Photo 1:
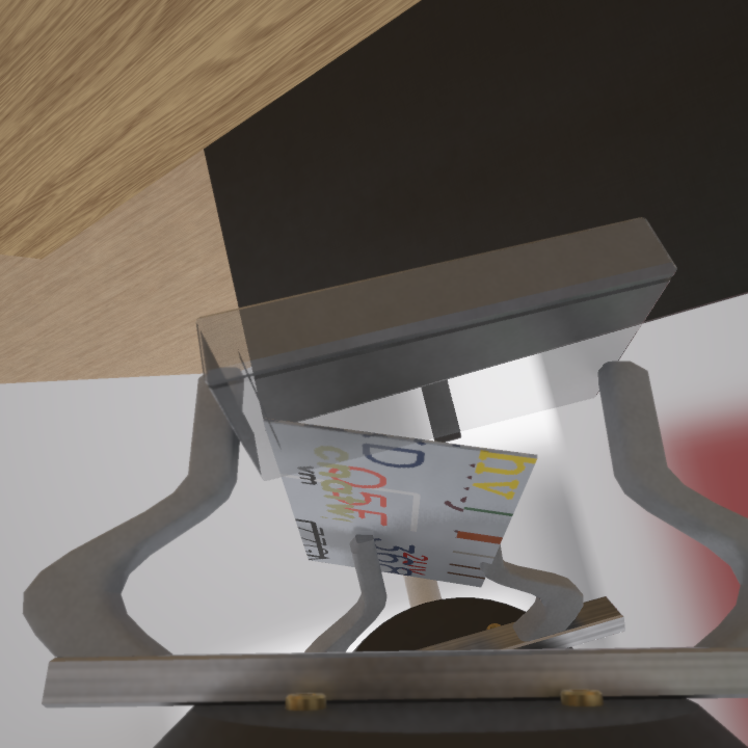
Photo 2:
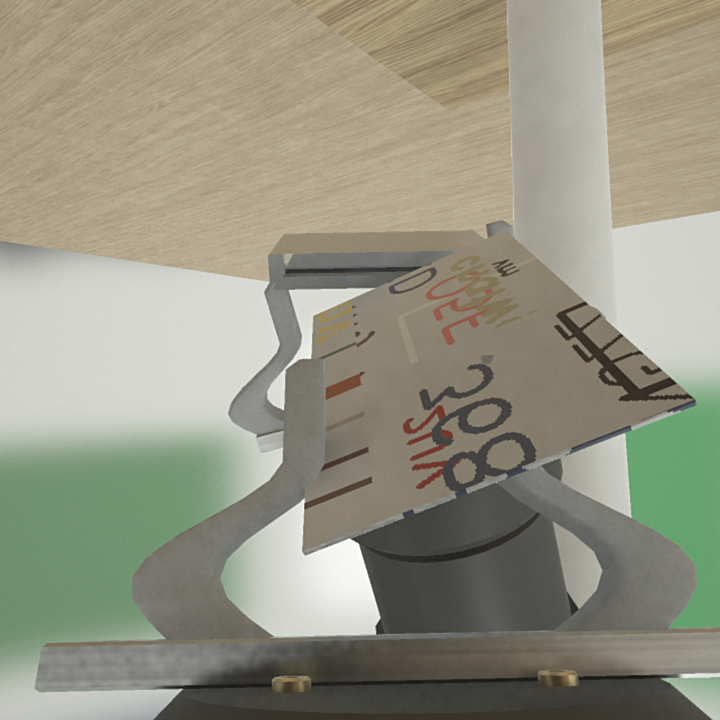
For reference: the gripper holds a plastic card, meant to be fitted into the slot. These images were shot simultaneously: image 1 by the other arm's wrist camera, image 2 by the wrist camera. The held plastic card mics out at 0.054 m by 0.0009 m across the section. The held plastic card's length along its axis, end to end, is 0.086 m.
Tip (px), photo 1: [397, 437]
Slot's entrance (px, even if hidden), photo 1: [426, 414]
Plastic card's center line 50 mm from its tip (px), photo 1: [394, 530]
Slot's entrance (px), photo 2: [384, 270]
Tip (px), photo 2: [407, 275]
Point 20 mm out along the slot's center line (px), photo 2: [388, 287]
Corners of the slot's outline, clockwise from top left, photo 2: [288, 269], [480, 265], [480, 270], [288, 274]
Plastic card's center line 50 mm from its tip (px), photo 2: [441, 360]
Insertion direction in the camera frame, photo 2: [-0.01, -0.35, 0.94]
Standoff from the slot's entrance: 8.2 mm
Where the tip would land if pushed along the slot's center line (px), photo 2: [404, 268]
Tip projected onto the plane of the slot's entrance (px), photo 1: [397, 420]
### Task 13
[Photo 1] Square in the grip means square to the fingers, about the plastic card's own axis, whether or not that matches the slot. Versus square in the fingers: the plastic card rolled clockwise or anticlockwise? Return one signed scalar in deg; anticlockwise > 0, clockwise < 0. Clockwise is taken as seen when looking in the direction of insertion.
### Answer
23.4
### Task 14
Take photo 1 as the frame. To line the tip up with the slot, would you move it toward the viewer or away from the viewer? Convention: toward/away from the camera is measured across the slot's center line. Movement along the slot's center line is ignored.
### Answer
Away
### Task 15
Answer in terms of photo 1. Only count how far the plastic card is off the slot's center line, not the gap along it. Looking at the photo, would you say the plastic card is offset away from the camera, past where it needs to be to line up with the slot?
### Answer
No
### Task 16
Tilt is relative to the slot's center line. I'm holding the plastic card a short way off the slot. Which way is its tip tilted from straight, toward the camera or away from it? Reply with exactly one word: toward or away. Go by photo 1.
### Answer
away
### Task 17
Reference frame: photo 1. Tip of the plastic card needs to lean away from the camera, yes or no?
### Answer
No
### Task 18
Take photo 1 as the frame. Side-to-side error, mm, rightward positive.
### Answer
-5.3 mm
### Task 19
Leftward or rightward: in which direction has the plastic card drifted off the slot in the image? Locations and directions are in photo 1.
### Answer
Leftward
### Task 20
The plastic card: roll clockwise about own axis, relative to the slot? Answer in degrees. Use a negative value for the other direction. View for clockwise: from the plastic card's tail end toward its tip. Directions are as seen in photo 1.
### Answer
-23.5
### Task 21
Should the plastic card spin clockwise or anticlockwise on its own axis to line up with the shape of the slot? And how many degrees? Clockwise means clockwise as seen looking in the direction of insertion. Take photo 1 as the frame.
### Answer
Clockwise, 23.5°
